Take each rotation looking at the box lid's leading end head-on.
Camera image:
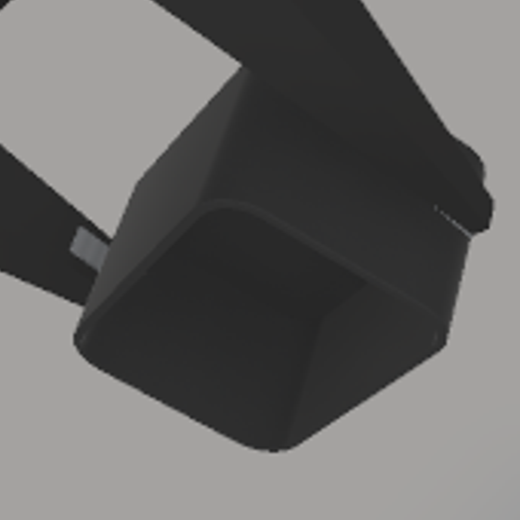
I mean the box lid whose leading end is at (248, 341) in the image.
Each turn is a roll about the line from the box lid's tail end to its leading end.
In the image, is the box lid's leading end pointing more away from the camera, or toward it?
Toward
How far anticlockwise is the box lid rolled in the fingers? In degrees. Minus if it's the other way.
+11.4
